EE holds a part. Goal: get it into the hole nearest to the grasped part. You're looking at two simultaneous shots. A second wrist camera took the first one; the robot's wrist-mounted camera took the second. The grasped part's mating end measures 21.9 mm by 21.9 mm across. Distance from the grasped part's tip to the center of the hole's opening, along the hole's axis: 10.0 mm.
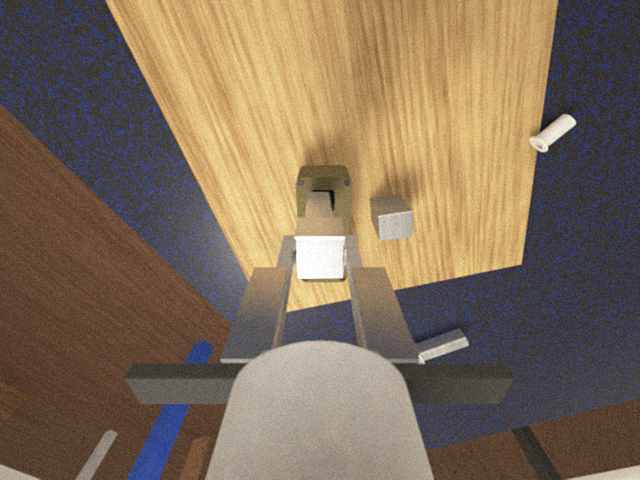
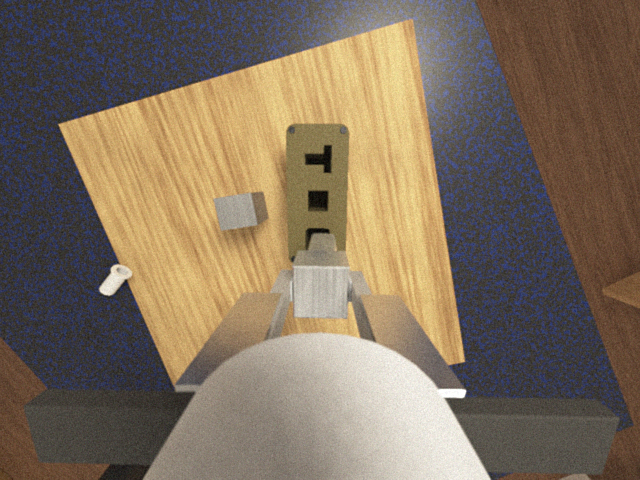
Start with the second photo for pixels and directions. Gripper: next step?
Shift the part 5.0 mm to the left and 2.4 mm toward the top of the picture. Then slide it straight in.
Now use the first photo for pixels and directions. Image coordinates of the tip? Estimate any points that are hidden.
[318, 202]
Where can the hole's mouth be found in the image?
[323, 201]
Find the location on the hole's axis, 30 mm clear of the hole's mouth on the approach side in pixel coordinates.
[323, 212]
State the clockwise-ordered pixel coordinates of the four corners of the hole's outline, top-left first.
[311, 189], [335, 189], [334, 211], [311, 211]
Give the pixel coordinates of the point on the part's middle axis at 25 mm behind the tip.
[318, 211]
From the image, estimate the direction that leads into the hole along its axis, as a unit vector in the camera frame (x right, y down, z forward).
[0.00, -0.50, 0.86]
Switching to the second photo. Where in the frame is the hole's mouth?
[317, 240]
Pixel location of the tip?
[322, 244]
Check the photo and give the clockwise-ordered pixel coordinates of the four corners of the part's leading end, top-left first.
[312, 234], [334, 234], [333, 255], [312, 255]
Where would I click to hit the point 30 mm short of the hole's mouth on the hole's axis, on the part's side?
[317, 247]
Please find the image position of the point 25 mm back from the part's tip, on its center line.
[322, 252]
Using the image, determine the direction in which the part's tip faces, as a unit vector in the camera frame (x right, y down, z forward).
[0.02, -0.25, 0.97]
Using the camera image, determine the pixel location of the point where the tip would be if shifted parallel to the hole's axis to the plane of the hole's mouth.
[322, 242]
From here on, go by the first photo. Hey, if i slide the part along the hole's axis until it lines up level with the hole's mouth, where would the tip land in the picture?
[318, 198]
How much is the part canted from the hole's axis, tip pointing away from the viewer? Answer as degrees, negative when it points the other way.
+2
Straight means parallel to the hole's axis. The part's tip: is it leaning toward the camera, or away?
away
